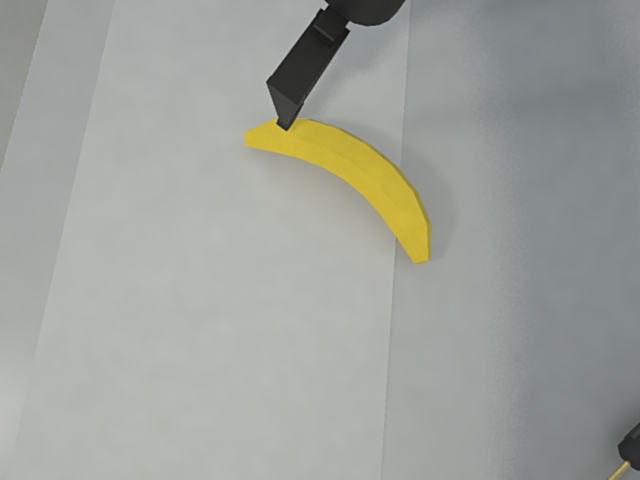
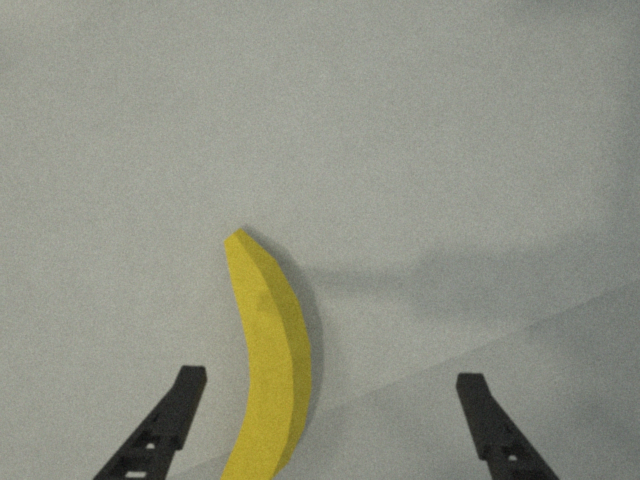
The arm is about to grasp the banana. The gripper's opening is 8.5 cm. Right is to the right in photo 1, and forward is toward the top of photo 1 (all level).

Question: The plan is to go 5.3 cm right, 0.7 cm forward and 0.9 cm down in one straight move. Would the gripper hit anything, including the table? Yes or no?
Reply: No
